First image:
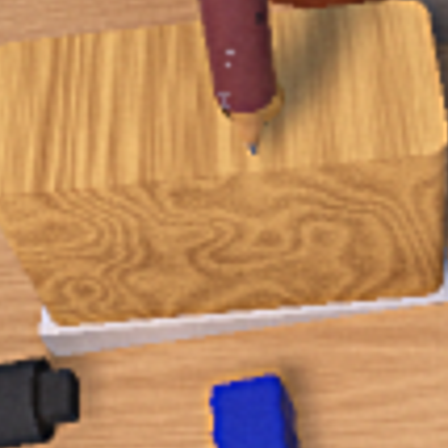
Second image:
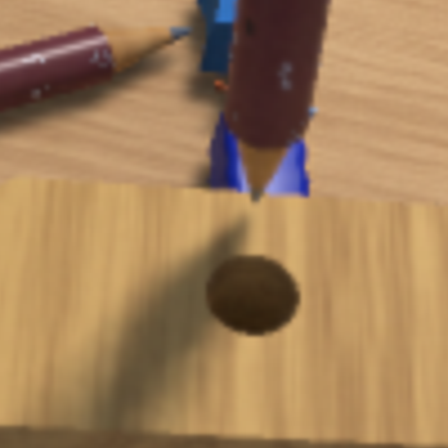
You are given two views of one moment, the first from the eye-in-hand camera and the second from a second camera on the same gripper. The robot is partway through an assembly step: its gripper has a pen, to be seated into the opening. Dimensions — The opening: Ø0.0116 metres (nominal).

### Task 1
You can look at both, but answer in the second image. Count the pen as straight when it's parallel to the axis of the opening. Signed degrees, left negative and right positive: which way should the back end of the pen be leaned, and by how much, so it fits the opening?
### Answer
+2°
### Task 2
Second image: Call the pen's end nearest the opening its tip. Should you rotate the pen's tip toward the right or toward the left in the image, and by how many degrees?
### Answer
Toward the left, 2°
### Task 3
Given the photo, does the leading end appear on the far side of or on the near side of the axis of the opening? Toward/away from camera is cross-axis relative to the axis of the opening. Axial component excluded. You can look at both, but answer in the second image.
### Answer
Far side
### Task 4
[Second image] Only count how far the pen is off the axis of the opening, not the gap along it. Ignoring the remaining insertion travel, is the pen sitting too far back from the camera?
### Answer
Yes.
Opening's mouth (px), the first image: (252, 98)
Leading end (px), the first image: (254, 152)
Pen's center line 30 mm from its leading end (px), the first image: (238, 38)
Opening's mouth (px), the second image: (252, 294)
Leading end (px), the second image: (255, 199)
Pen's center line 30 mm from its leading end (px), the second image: (276, 50)
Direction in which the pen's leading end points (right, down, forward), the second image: [-0.11, 0.57, 0.81]
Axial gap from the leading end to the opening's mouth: 1.9 mm
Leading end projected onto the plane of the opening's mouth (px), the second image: (253, 208)
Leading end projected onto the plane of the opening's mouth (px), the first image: (255, 159)
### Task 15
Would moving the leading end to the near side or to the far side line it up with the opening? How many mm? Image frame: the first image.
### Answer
Far side, 12.8 mm
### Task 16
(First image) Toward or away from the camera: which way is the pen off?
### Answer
Toward the camera
